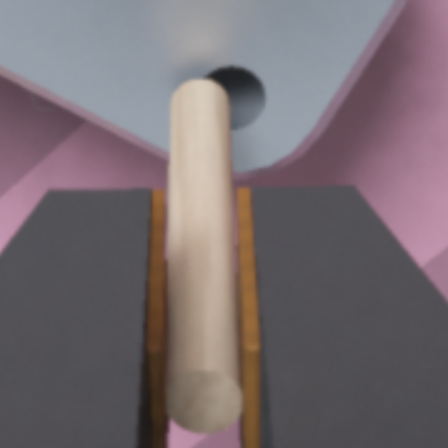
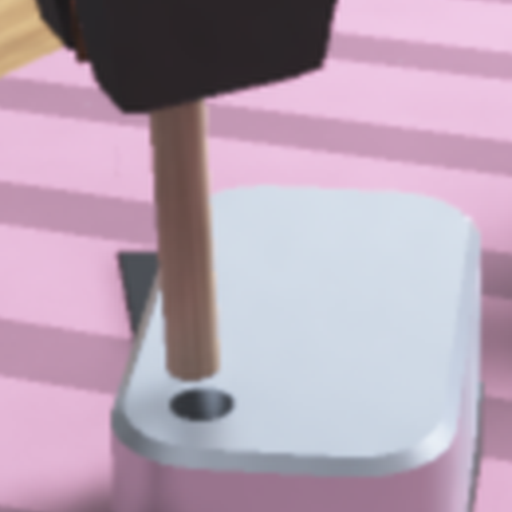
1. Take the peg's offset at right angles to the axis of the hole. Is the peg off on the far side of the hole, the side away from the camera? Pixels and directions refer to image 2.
Yes

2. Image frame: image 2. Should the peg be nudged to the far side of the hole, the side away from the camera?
No

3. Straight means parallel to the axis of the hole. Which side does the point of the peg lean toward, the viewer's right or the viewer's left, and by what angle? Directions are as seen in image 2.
The viewer's right, 2°

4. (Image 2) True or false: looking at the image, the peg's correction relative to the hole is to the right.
True

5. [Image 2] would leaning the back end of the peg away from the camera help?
yes
